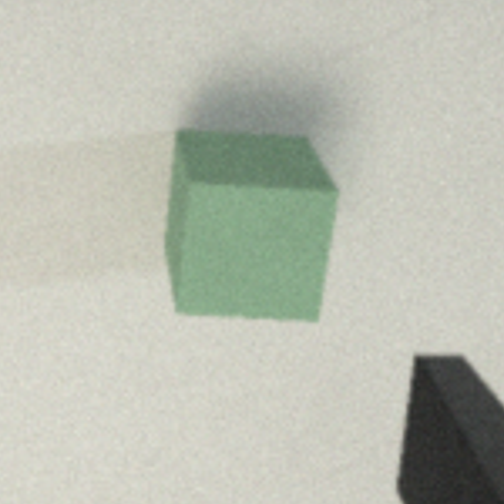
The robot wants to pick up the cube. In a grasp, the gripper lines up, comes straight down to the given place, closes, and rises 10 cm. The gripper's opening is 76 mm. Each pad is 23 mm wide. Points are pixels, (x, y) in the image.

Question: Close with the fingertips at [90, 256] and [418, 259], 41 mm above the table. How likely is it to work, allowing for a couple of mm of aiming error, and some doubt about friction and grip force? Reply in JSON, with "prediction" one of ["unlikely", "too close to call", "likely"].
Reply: {"prediction": "unlikely"}
